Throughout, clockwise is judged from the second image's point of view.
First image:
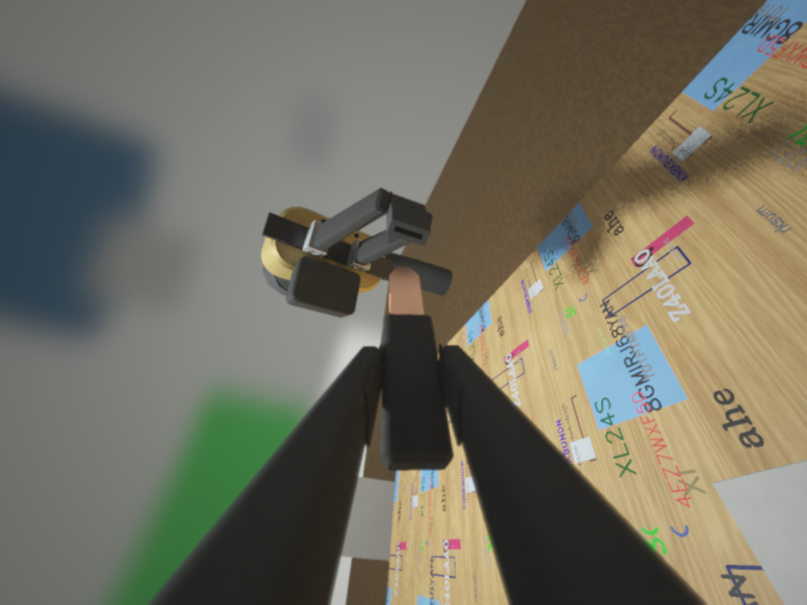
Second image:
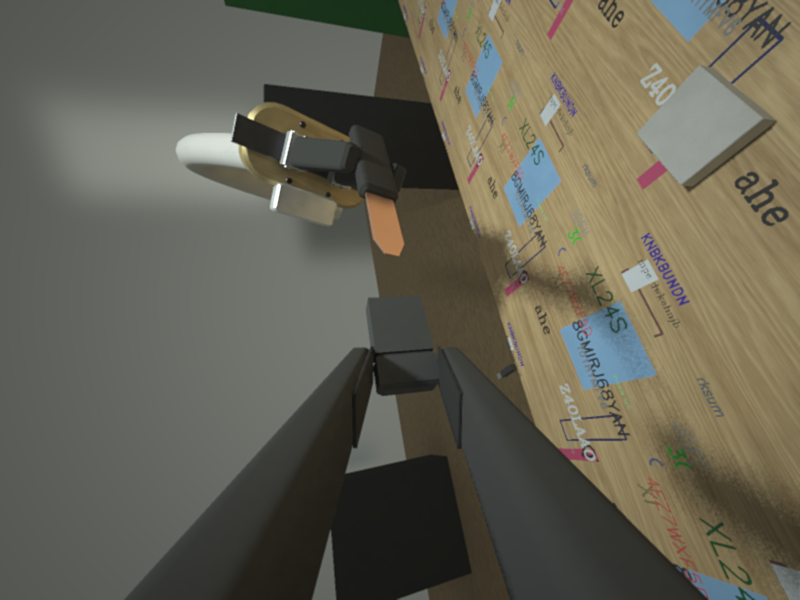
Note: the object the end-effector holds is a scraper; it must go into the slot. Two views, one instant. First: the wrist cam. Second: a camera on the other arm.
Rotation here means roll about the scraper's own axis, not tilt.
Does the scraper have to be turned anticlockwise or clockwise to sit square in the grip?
Clockwise
